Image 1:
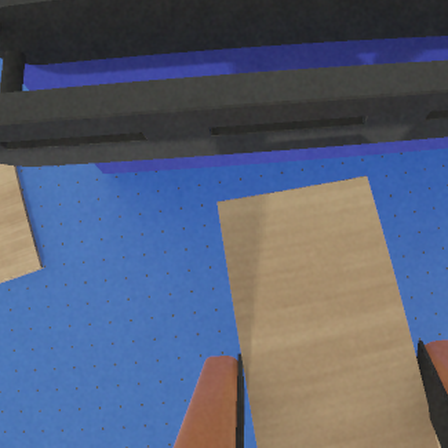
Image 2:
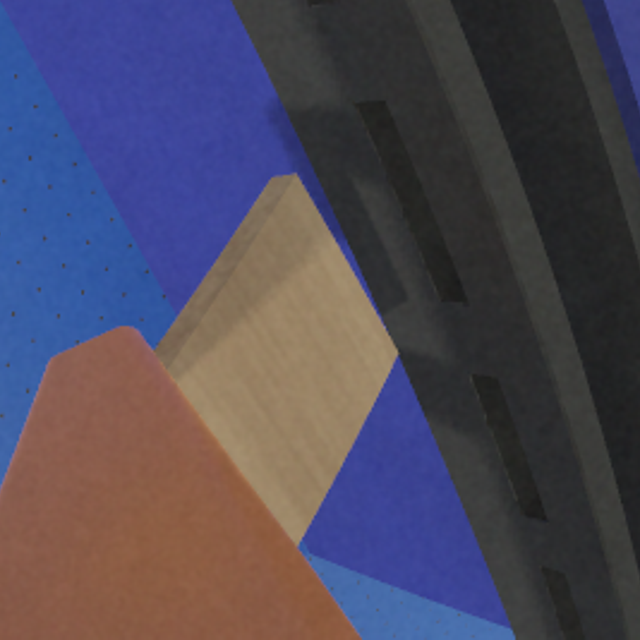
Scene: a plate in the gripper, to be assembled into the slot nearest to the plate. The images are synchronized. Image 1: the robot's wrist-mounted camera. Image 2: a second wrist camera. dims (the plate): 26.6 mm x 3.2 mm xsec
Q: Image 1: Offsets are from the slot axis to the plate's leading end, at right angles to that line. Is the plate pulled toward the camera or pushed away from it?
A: pushed
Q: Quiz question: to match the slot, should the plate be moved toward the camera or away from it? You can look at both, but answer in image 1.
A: Toward it
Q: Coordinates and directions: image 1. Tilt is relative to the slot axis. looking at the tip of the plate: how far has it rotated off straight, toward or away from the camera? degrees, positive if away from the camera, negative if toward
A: +11°
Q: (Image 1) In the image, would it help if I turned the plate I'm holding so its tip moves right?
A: Yes
